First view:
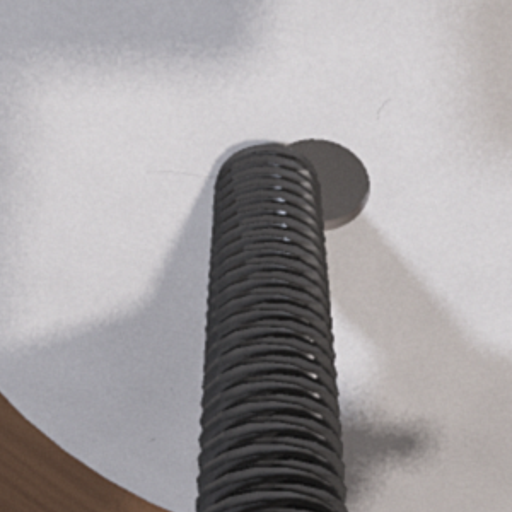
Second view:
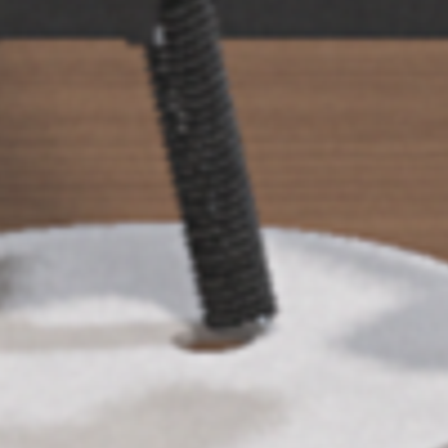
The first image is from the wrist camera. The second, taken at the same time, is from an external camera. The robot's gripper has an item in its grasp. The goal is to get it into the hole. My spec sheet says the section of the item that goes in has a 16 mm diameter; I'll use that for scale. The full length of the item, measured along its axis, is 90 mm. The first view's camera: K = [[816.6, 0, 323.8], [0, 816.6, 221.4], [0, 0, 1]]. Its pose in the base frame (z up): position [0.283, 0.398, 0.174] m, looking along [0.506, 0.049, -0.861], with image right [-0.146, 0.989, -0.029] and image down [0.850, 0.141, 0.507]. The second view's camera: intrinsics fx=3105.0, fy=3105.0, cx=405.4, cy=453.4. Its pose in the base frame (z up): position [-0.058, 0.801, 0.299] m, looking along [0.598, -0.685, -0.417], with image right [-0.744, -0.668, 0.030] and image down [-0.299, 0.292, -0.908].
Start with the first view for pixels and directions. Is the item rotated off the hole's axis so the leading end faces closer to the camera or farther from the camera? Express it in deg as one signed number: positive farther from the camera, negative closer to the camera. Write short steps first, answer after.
If it were straight, the item would be seen about 33° from end-on
It's seen about 39° from end-on
Its back end leans 39 - 33 = 6° farther from the camera, so its leading end points closer to the camera
Answer: -6
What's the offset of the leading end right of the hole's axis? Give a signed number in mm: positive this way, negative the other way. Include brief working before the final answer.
Leading end at x=267, y=183, hole at x=315, y=186
Gap along the axis ≈ 2.4 mm
Pushed straight in, it lands at x=269, y=175
Its miss has a component of 47.7 px left
Scale that way ≈ 6.56 px/mm
Offset = 47.7 / 6.56 = 7.3 mm
Answer: -7.3
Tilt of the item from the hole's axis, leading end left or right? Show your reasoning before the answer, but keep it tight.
Leading end at x=267, y=183
50 mm back along its center line: x=272, y=487
If it were straight, that would be at x=214, y=449
The difference has a component of 62.8 px right
At about 9.83 px/mm, that's 62.8 / 9.83 = 6.4 mm
Its back end leans asin(6.4 / 50) = 7° that way, so its leading end points left
Answer: Left
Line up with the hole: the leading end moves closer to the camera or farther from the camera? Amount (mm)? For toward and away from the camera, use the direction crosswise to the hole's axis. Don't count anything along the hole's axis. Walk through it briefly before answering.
The first view: leading end at x=267, y=183, hole at x=315, y=186
The second view: leading end at x=241, y=319, hole at x=213, y=339
Let g be the gap along the axis, d the offset away from the first view's camera, and s the offset to the right in the first view
s ≈ -7.3 mm
In the first view it looks 0.3 mm out along the axis: 0.53 g + 0.84 d + 0.05 s = 0.3
In the second view it looks 3.7 mm out along the axis: 0.94 g + 0.24 d - 0.23 s = 3.7
Solving: g = 2.3 mm, d = -0.7 mm
Answer: Farther, 0.7 mm
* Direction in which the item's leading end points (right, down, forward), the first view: [-0.06, -0.67, 0.74]
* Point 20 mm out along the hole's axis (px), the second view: x=209, y=242
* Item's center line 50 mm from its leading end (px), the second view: x=188, y=78
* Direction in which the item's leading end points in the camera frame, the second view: [0.19, 0.91, 0.38]
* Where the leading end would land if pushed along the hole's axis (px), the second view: x=242, y=331
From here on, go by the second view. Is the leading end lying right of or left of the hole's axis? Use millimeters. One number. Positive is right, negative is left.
5.8
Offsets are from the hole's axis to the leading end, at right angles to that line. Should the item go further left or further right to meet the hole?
left
